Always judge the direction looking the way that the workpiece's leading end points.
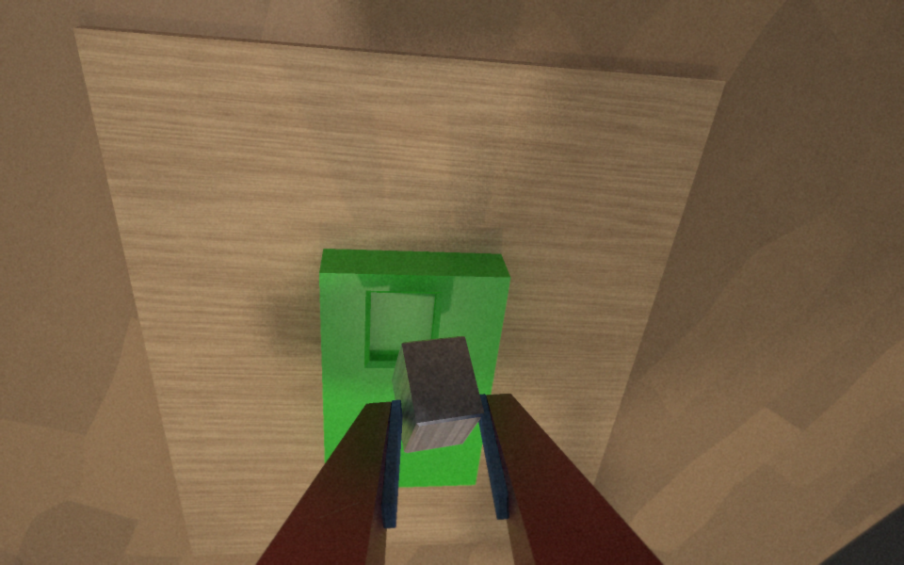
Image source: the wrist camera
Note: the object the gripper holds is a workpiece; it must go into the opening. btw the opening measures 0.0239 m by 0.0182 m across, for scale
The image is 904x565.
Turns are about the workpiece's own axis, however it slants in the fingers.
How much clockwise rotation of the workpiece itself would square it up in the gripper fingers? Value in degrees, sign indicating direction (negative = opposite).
-12

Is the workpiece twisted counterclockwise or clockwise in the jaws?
Clockwise
